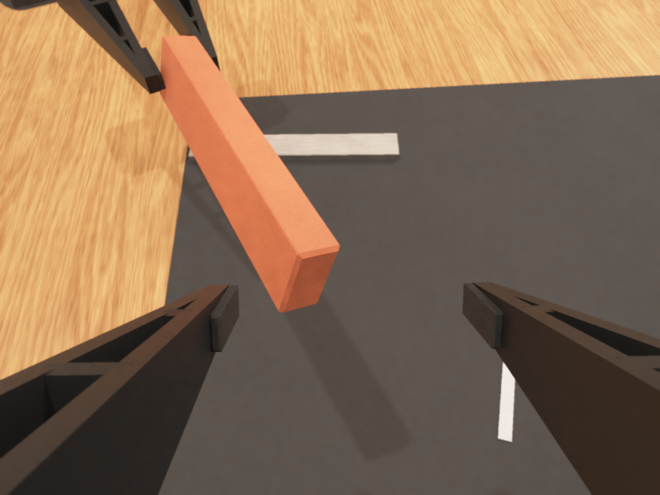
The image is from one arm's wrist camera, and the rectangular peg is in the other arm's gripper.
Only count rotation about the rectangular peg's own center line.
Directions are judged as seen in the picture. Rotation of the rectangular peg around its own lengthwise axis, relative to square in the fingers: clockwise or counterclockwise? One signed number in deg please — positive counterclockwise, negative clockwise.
-18.3
